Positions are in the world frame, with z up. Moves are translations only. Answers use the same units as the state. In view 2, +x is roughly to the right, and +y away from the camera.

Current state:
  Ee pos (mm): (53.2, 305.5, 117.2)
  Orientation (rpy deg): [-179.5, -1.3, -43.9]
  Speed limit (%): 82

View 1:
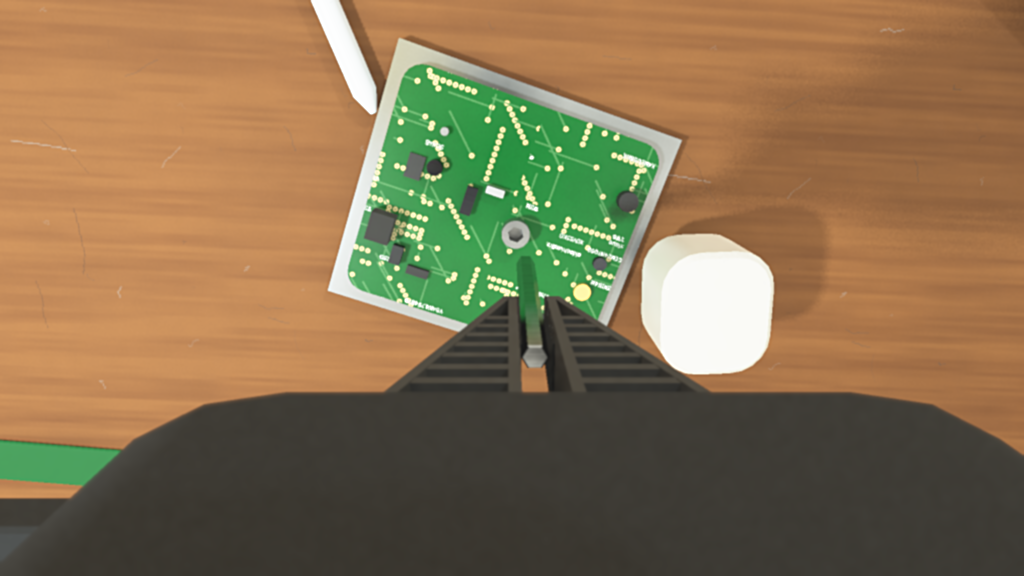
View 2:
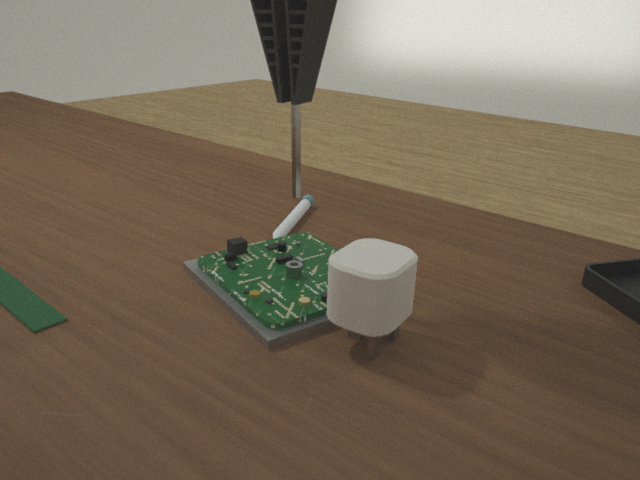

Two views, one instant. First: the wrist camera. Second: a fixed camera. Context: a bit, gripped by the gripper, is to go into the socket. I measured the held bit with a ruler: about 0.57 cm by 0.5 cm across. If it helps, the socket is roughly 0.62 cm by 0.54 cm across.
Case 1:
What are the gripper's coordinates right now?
(53.2, 305.5, 117.2)
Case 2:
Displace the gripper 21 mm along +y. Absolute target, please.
(53.2, 326.5, 117.2)
